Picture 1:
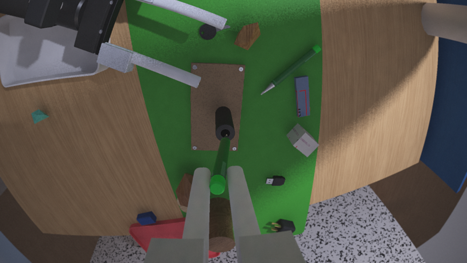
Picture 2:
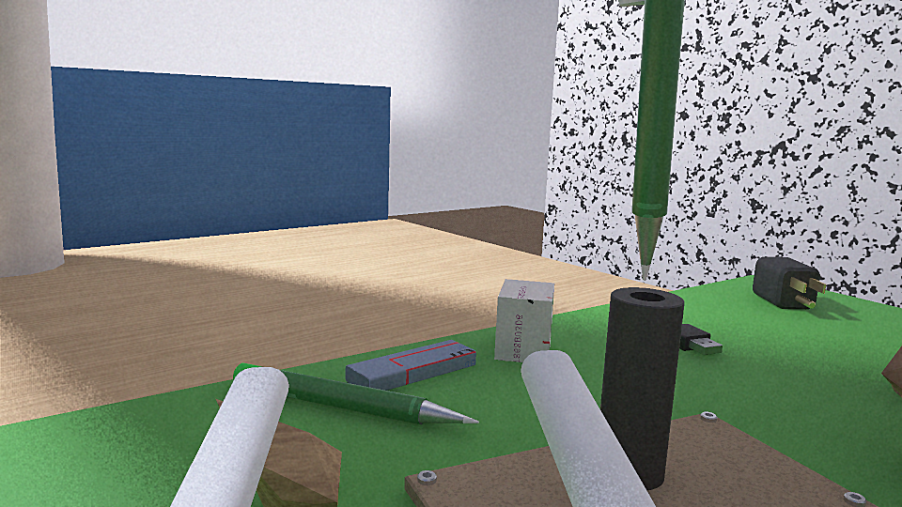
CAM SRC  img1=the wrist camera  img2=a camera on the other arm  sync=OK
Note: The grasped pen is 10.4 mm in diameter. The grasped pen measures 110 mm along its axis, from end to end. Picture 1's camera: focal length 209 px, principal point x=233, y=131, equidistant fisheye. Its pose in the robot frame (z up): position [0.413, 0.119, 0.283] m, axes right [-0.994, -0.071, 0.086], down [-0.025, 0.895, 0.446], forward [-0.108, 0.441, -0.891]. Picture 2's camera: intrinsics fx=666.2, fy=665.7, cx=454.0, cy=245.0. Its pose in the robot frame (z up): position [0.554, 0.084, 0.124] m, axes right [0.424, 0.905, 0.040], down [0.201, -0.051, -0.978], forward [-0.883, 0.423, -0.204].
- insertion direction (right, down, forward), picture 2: [-0.04, 0.98, 0.20]
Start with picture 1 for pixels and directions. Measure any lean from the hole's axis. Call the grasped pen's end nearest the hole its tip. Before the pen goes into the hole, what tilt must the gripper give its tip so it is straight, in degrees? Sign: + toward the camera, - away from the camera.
+10°
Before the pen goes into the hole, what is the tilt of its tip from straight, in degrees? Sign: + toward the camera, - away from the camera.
-10°
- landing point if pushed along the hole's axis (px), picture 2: x=642, y=295
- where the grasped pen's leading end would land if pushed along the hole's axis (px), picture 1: x=226, y=132
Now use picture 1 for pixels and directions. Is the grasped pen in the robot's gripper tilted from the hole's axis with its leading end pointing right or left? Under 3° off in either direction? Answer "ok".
right
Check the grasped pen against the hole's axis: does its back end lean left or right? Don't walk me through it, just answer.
left
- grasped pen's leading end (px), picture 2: x=644, y=279
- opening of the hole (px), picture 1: x=225, y=133
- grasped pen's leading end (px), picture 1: x=226, y=134
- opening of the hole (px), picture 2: x=647, y=296
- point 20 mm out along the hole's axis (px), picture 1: x=226, y=141
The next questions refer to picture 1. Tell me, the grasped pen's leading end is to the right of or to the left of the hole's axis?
right
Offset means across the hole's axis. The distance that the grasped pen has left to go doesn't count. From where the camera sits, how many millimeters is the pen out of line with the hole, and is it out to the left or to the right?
1.3 mm, to the right
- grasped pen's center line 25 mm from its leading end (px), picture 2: x=649, y=205
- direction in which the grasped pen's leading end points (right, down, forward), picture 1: [0.03, -0.30, 0.95]
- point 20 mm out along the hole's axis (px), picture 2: x=653, y=234
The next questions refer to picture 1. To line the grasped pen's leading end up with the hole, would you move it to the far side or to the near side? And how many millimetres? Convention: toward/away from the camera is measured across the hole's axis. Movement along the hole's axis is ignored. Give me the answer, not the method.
0.6 mm to the far side
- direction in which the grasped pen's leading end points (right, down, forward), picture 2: [0.04, 0.93, 0.37]
